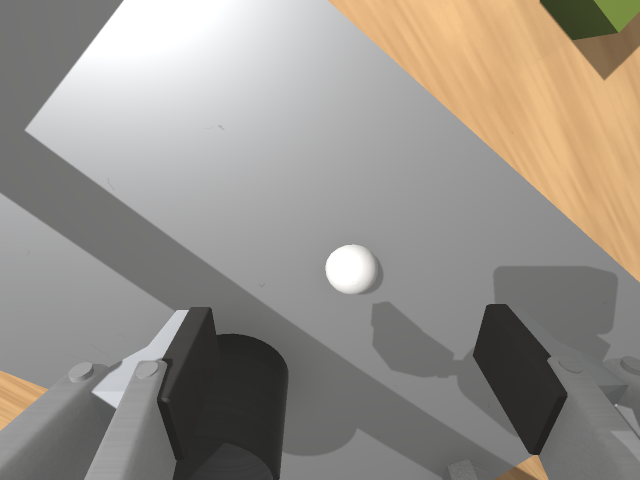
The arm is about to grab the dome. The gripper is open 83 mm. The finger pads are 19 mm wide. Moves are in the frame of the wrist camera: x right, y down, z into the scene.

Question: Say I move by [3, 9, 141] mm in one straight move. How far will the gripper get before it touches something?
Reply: About 126 mm

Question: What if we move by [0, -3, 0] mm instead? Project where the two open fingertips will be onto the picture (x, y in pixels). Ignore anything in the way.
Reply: [217, 324] and [479, 321]

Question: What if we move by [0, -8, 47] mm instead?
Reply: [249, 285] and [430, 284]

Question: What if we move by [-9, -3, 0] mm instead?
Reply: [189, 322] and [451, 320]

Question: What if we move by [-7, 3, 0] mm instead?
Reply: [193, 344] and [455, 341]

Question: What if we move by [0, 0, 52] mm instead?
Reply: [251, 302] and [425, 300]

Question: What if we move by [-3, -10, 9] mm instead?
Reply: [215, 297] and [457, 295]

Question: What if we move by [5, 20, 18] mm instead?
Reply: [245, 373] and [467, 370]
